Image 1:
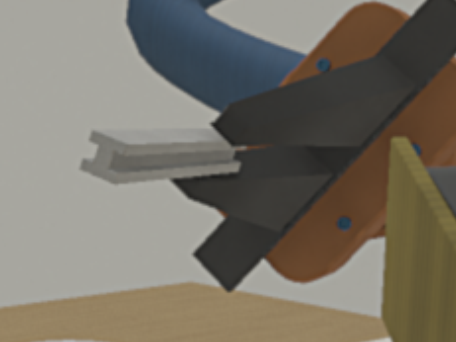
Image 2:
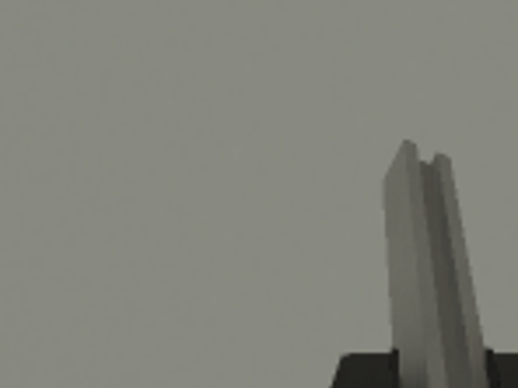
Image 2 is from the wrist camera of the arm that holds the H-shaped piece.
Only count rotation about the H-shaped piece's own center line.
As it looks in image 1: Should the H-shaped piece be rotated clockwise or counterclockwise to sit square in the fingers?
clockwise
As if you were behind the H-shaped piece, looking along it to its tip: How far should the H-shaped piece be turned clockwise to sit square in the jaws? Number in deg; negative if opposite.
-24
